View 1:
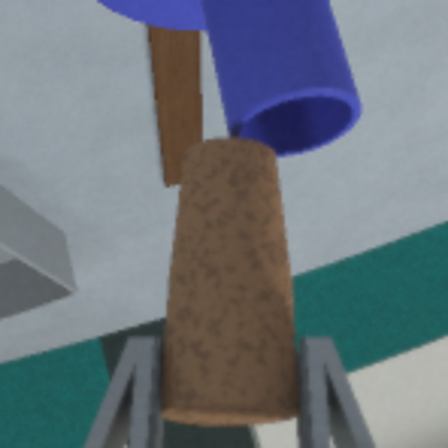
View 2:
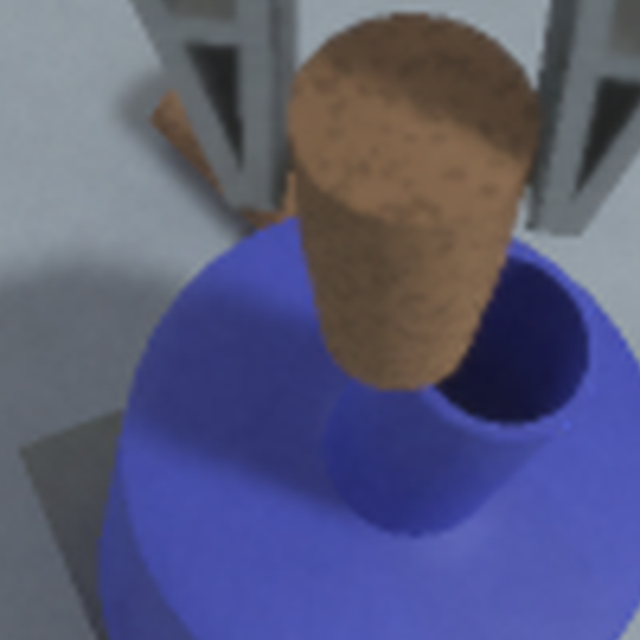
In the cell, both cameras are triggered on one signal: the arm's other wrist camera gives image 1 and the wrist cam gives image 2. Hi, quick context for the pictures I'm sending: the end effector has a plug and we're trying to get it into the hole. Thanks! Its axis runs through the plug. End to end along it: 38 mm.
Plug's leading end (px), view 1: (230, 159)
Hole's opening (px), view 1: (296, 126)
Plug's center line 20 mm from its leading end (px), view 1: (230, 288)
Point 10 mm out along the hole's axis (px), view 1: (311, 186)
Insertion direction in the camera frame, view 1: [-0.18, -0.81, 0.55]
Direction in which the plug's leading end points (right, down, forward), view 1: [0.00, -0.81, 0.59]
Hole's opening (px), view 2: (501, 337)
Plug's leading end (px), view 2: (396, 322)
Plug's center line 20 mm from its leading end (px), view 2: (404, 225)
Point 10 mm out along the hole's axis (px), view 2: (532, 300)
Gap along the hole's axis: 2.9 mm
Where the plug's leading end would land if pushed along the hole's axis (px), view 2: (390, 333)
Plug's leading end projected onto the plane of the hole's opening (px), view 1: (226, 142)
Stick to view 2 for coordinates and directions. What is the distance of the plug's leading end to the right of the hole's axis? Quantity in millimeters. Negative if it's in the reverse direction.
-10.7
